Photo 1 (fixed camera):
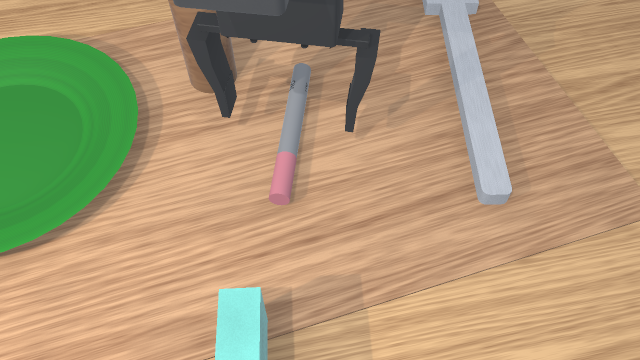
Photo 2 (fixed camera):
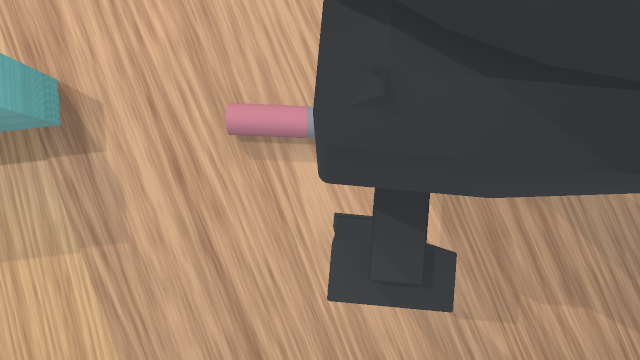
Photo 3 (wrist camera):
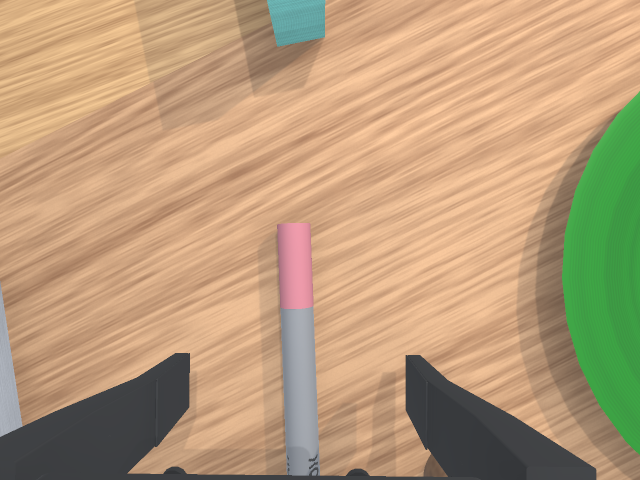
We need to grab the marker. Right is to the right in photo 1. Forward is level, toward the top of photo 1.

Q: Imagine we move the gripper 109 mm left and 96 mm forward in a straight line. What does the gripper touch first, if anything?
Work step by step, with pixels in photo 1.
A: Path of the gripper's tip: [289, 113] to [171, 33]
Height above the table: 29 mm to 29 mm
After 51 mm, a finger hits the cylinder at [195, 67].
Answer: The cylinder
